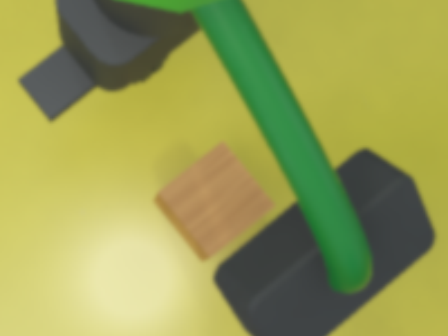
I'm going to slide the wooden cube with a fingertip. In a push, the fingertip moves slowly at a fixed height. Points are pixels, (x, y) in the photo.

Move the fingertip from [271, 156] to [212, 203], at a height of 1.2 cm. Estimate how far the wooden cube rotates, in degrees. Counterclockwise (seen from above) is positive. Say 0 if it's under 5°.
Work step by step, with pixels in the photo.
In the photo, it goes mostly left.
The center of mass is at [212, 203].
The push's line passes through the center of mass.
Pushing left, through the center of mass, slides it with almost no turn.
Answer: 0
